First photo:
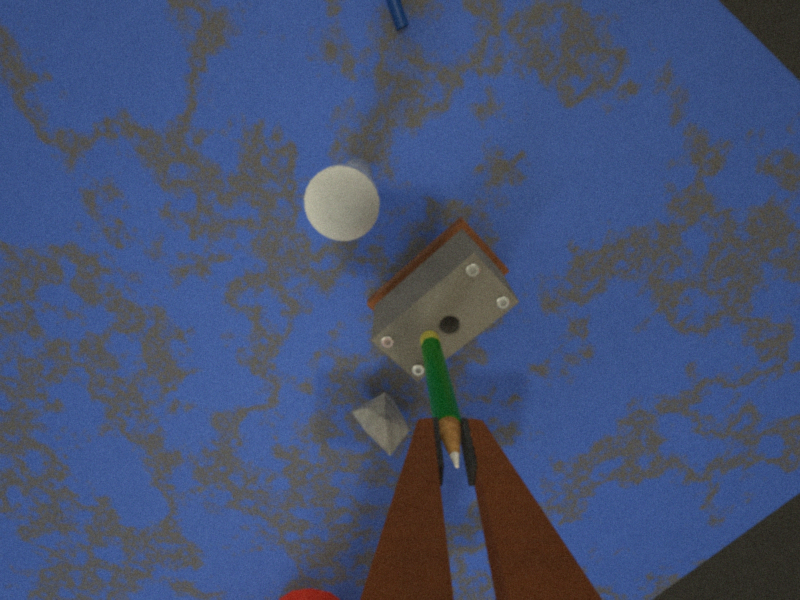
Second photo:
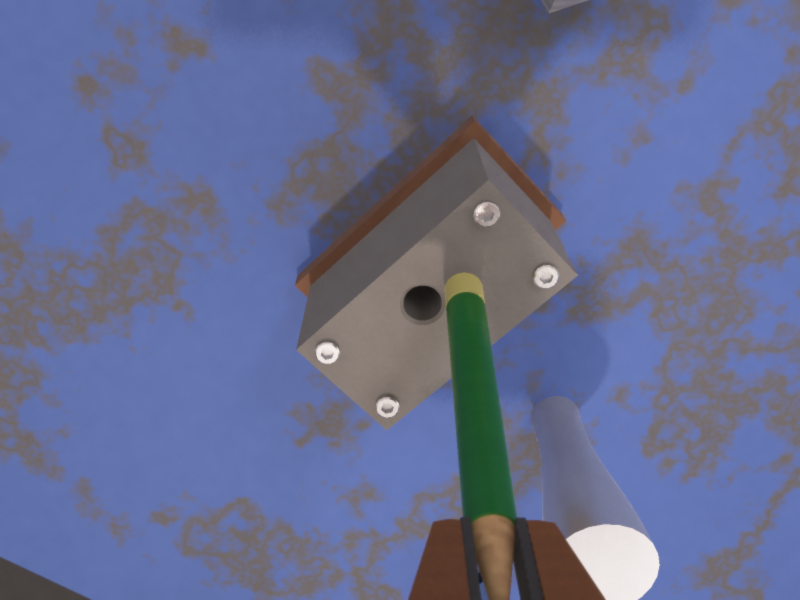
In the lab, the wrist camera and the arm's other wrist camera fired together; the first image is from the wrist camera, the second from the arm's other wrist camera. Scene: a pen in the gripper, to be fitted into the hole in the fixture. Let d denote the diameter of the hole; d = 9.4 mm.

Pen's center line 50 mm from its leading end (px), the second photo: (479, 426)
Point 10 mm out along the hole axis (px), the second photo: (424, 322)
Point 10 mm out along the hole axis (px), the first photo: (452, 336)
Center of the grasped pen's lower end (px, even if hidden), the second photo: (463, 286)
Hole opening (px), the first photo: (449, 325)
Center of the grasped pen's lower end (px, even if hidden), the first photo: (429, 338)
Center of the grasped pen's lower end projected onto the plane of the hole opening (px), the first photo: (429, 336)
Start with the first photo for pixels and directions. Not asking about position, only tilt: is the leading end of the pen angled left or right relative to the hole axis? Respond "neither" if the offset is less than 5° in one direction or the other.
neither
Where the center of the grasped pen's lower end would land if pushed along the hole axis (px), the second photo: (462, 283)
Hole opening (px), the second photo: (422, 304)
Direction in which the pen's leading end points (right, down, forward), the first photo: [-0.02, -0.28, 0.96]
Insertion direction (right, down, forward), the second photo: [-0.01, -0.41, 0.91]
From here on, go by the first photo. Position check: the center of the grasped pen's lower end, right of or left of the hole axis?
Left
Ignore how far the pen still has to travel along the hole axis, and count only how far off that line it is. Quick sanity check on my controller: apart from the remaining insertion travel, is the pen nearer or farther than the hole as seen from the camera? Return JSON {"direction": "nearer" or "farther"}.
{"direction": "farther"}
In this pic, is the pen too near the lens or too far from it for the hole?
Too far
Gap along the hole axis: 2.2 mm
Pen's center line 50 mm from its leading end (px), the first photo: (440, 388)
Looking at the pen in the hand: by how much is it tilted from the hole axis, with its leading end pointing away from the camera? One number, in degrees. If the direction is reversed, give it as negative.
8
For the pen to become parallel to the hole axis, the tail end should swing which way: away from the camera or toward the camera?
Away
